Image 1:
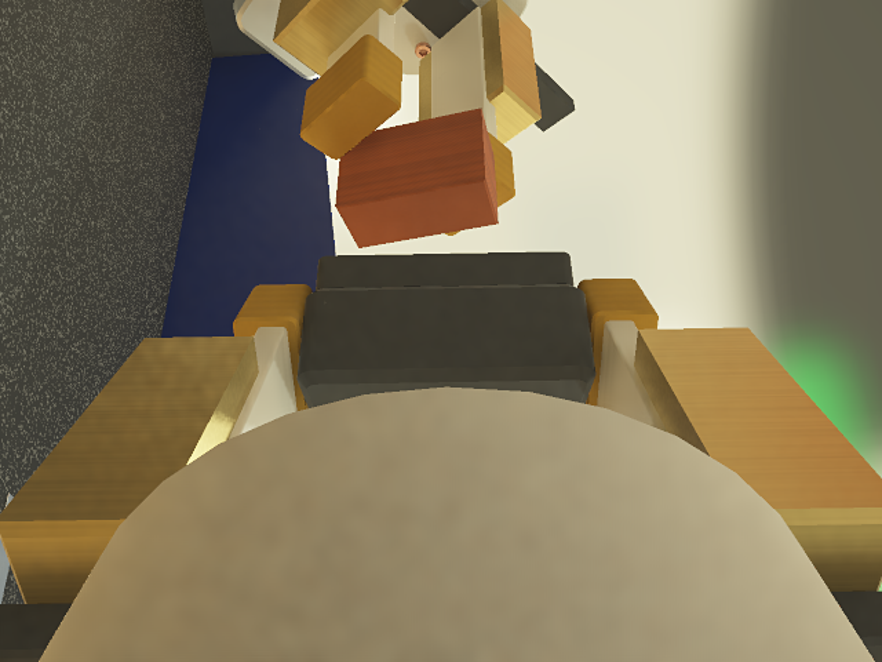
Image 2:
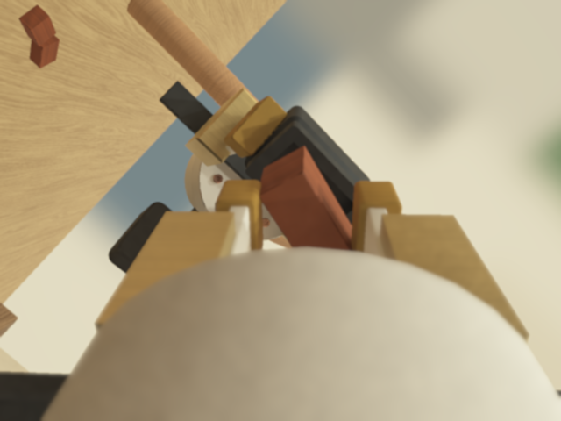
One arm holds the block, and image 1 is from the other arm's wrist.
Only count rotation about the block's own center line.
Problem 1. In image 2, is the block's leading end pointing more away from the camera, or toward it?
away
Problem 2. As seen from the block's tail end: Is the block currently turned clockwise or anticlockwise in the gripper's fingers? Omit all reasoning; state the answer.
anticlockwise
